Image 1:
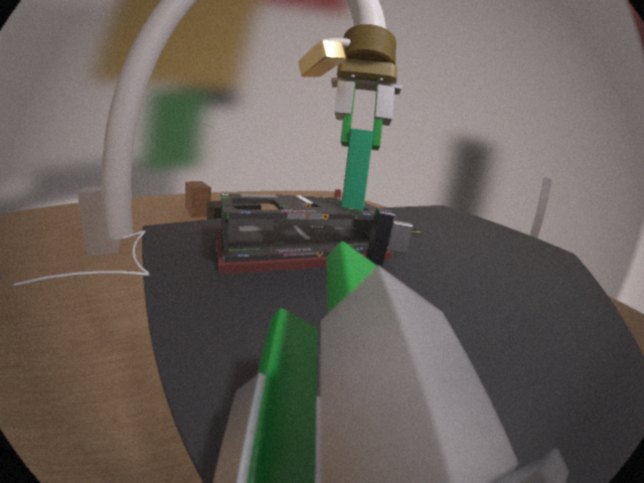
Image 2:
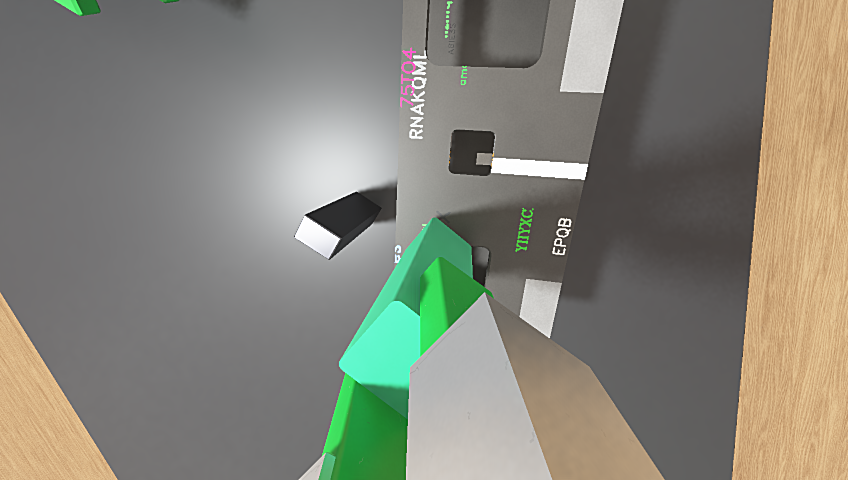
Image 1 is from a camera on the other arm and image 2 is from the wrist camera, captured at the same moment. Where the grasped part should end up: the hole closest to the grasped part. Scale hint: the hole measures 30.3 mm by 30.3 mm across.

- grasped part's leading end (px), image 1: (352,206)
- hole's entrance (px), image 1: (354,206)
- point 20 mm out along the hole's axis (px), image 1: (357,191)
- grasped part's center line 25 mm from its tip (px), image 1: (355,186)
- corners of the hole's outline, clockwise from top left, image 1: (339,203), (357,204), (370,210), (351,209)
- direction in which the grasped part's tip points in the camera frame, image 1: [-0.10, 0.95, 0.29]
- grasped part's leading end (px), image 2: (437,249)
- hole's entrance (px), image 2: (459,271)
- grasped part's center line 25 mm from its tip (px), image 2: (432,266)
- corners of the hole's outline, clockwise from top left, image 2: (434,242), (490,248), (483,299), (430,292)
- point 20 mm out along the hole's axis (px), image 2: (457,287)
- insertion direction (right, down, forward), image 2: [0.16, -0.30, 0.94]
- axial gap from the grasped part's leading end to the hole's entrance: 3.1 mm
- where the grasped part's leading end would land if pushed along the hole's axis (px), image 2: (438,247)
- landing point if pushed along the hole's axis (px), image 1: (352,209)
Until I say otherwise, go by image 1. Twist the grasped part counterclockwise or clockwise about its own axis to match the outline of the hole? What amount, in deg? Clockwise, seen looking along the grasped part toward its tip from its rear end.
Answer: counterclockwise, 34.9°
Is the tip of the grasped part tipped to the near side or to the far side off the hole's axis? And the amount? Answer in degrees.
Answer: near side, 0.1°
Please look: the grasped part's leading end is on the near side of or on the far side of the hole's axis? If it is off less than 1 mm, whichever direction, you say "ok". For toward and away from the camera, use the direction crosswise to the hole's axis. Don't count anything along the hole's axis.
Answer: near side
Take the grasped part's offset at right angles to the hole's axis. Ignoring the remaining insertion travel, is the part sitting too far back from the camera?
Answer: No.
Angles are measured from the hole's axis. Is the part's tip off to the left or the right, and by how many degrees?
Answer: The right, 2.2°
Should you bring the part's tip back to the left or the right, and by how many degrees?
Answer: The left, 2.2°
